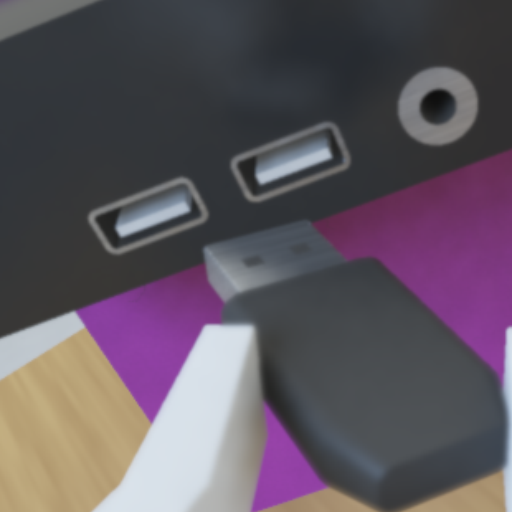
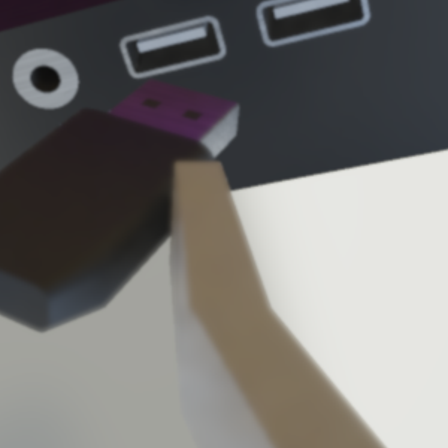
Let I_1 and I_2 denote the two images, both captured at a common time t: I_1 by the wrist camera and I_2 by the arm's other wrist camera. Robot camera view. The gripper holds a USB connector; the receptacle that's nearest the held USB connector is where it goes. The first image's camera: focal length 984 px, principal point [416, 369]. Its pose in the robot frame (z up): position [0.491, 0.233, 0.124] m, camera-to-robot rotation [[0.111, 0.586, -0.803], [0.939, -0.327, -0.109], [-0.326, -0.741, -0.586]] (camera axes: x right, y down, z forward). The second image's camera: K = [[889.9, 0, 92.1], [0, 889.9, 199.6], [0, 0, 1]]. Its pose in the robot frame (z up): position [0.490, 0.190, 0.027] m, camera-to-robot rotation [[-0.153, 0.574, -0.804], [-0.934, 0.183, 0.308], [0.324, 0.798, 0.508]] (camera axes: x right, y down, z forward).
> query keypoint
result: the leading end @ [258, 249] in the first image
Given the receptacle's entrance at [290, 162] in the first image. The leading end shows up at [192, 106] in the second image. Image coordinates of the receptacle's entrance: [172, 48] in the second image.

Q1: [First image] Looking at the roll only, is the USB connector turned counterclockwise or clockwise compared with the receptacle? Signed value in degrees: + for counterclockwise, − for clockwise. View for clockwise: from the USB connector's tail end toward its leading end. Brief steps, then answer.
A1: Across its leading end, its midline runs from [205, 264] to [308, 236]
Matched to the receptacle, that would run from [210, 278] to [304, 221]
So it's rolled about 19° clockwise
Final answer: -19

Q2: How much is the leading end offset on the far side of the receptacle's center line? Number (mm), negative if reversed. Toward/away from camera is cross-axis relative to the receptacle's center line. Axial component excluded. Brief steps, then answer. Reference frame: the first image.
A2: The first image: leading end at [258, 249], receptacle at [290, 162]
The second image: leading end at [192, 106], receptacle at [172, 48]
Let g be the gap along the axis, d the offset away from the first image's camera, and s the offset to the right in the first image
s ≈ -3.7 mm
In the first image it looks 9.3 mm out along the axis: 0.41 g + 0.91 d + 0.03 s = 9.3
In the second image it looks 6.4 mm out along the axis: 0.44 g - 0.9 d + 0.02 s = 6.4
Solving: g = 18.7 mm, d = 1.9 mm
Final answer: 1.9

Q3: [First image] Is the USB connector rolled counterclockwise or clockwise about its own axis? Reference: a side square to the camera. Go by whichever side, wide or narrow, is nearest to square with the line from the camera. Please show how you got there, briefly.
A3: Across its leading end, its midline runs from [205, 264] to [308, 236]
Square to the camera, that would run from [215, 285] to [299, 214]
So it's rolled about 30° clockwise
Final answer: clockwise

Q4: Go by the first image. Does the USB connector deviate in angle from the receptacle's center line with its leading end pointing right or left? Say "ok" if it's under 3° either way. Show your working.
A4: Leading end at [258, 249]
30 mm back along its center line: [389, 400]
If it were straight, that would be at [251, 423]
The difference has a component of 137.9 px right
At about 11.68 px/mm, that's 137.9 / 11.68 = 11.8 mm
Its tail end leans asin(11.8 / 30) = 23° that way, so its leading end points left
Final answer: left

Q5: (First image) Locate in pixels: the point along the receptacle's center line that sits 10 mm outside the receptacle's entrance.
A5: [291, 198]

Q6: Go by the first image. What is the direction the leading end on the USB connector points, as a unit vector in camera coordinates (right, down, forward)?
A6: [-0.49, -0.52, 0.69]

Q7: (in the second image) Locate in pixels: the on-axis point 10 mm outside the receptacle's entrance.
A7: [166, 81]

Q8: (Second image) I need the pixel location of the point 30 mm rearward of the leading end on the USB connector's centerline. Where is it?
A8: [53, 231]

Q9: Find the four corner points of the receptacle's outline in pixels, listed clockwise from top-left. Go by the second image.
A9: [123, 42], [212, 20], [221, 53], [135, 74]

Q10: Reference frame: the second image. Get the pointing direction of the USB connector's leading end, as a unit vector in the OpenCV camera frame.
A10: [0.53, -0.48, 0.70]

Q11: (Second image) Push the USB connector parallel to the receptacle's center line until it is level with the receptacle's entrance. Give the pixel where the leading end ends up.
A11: [201, 39]

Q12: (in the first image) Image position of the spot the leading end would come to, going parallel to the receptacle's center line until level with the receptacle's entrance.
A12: [260, 175]

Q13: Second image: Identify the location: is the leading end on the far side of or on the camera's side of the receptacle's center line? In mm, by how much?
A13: camera's side, 1.9 mm

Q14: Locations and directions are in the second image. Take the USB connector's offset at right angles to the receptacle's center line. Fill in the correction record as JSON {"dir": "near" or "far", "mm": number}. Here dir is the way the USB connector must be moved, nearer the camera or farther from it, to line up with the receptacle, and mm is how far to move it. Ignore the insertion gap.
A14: {"dir": "far", "mm": 1.9}

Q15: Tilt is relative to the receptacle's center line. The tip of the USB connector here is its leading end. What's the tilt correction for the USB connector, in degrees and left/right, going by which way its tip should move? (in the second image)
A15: 23° left
